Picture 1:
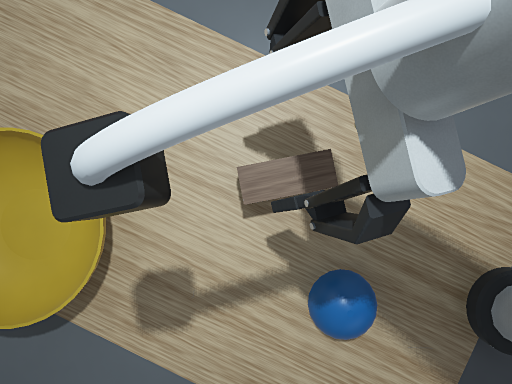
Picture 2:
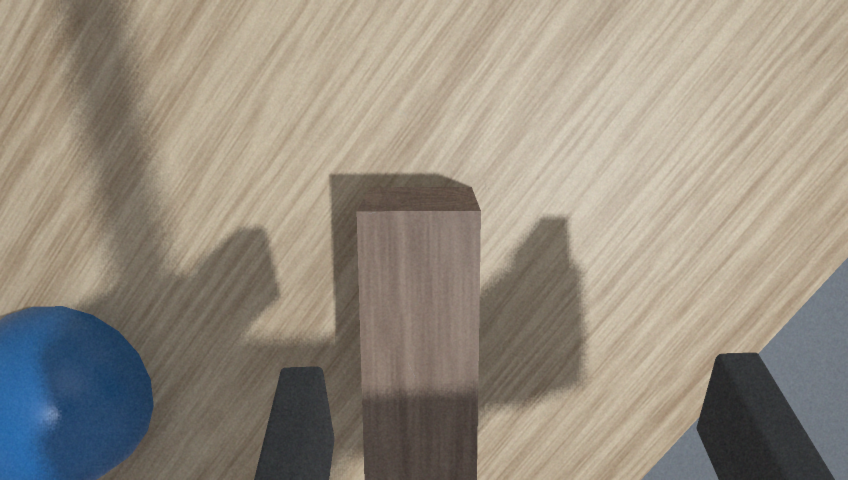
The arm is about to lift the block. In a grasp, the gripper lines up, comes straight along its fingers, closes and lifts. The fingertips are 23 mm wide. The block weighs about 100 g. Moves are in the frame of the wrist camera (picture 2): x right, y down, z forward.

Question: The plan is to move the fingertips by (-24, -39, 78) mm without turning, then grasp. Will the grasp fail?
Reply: No.
